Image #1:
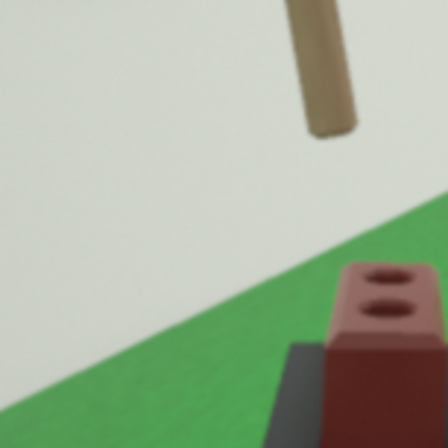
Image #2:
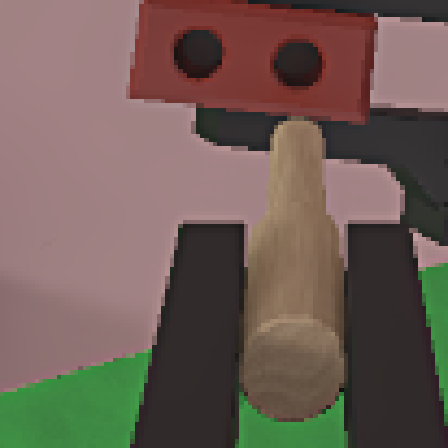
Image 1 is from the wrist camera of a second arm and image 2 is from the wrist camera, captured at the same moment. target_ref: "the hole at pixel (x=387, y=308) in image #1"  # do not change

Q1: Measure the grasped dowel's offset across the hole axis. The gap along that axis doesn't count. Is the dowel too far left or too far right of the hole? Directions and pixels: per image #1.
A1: left

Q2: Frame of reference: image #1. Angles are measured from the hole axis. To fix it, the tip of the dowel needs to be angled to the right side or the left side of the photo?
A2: It needs to be angled to the left side.
